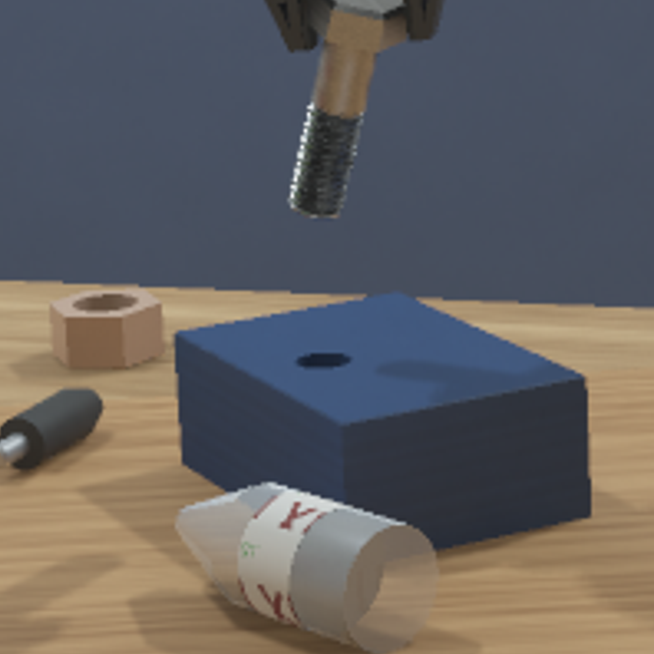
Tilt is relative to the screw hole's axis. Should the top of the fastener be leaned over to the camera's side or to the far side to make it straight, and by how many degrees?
To the far side, 14 degrees.
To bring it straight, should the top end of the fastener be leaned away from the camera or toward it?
Lean it 14 degrees away from the camera.
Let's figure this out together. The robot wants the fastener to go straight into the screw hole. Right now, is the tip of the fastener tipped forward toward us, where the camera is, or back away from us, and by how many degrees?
Back away from us, 14 degrees.
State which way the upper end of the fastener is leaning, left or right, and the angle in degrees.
Right, 14 degrees
